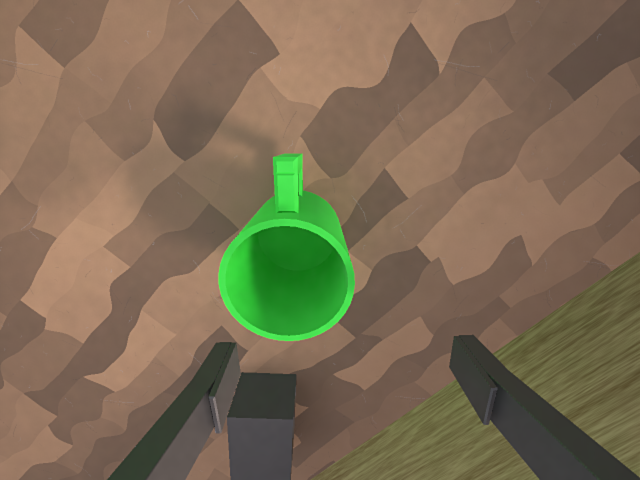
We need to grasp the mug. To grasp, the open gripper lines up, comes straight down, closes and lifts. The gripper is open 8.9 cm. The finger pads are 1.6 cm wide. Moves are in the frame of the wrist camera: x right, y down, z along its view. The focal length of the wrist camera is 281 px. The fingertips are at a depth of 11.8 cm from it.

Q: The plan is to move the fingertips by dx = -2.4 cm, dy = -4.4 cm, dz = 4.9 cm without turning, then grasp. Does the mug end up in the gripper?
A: Yes

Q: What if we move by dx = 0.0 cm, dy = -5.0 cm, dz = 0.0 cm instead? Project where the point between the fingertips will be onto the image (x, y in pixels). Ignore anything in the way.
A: (345, 235)

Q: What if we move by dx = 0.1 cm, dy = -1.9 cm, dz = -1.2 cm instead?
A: (349, 316)
